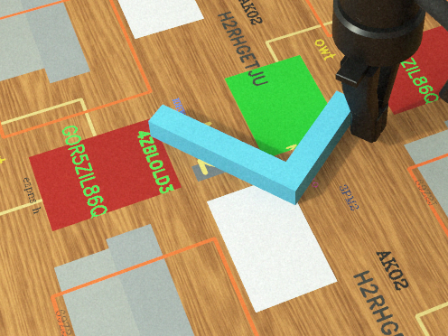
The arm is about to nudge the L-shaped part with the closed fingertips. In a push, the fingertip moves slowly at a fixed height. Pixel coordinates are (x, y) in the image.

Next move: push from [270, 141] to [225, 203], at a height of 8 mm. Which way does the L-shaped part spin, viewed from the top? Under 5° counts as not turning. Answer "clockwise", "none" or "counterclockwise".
none
